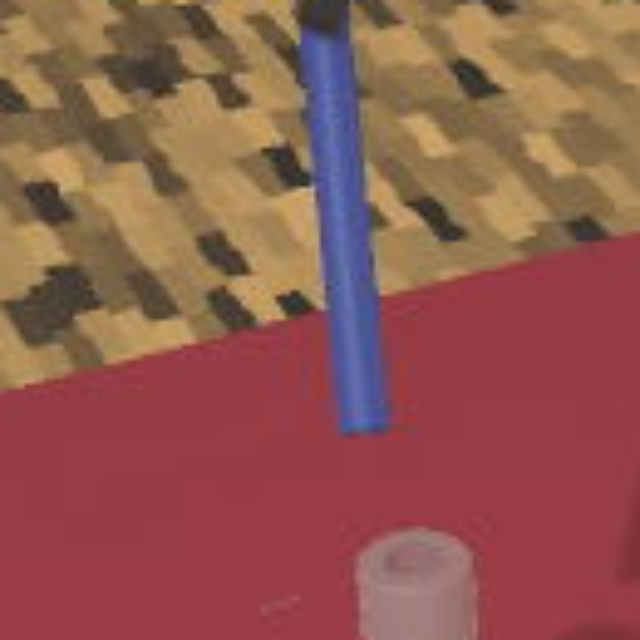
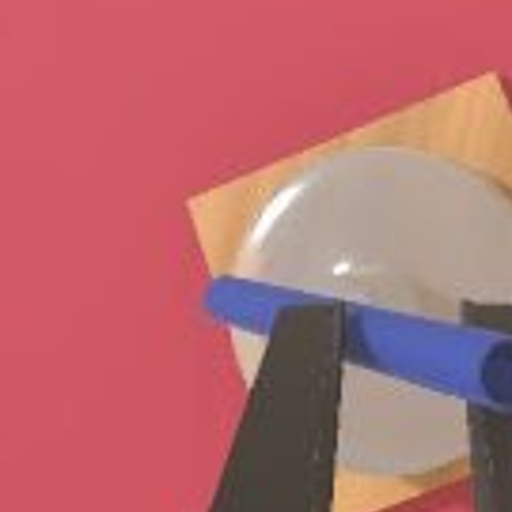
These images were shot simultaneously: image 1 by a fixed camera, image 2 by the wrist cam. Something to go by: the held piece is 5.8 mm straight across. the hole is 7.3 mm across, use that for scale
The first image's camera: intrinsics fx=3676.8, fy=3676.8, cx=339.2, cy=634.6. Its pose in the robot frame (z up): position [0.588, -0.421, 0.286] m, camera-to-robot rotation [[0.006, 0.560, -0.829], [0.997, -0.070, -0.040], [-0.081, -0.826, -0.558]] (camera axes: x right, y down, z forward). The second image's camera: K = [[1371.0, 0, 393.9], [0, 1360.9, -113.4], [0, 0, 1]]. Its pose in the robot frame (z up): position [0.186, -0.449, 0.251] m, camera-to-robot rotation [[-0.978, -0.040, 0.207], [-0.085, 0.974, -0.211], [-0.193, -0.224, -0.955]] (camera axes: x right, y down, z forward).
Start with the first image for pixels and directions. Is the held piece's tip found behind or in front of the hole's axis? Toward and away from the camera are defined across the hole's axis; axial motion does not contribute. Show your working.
The first image: tip at (364, 432), hole at (414, 559)
The second image: tip at (225, 298), hole at (330, 324)
Let g be the gap along the axis, d the offset away from the first image's camera, and s the offset to the right in the first image
s ≈ -4.3 mm
In the first image it looks 14.3 mm out along the axis: 0.84 g + 0.54 d = 14.3
In the second image it looks 11.6 mm out along the axis: 0.25 g - 0.9 d + 0.37 s = 11.6
Solving: g = 22.4 mm, d = -8.4 mm
Answer: in front
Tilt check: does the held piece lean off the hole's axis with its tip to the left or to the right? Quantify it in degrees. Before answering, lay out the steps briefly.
Tip at (364, 432)
30 mm back along its center line: (337, 162)
If it were straight, that would be at (342, 188)
The difference has a component of 3.7 px to the left
At about 9.27 px/mm, that's 3.7 / 9.27 = 0.4 mm
Its back end leans asin(0.4 / 30) = 1° that way, so its tip points to the right
Answer: right, 1°
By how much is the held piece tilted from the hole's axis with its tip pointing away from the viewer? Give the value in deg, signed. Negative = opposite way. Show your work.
If it were straight, the held piece would be seen about 59° from end-on
It's seen about 95° from end-on
Its back end leans 95 - 59 = 36° away from the viewer, so its tip points toward the viewer
Answer: -36
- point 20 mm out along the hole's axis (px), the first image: (401, 410)
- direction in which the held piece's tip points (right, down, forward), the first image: [0.10, 0.99, -0.03]
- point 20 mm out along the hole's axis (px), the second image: (293, 337)
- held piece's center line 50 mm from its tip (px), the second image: (391, 342)
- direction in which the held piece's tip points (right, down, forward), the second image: [-0.42, 0.19, 0.89]
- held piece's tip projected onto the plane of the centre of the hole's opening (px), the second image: (274, 288)
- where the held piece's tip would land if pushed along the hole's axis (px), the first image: (380, 602)
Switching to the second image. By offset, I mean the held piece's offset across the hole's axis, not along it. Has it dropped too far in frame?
No
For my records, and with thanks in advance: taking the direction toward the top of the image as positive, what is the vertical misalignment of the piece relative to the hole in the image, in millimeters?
+6.7 mm
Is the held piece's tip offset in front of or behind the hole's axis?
behind
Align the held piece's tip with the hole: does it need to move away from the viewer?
no
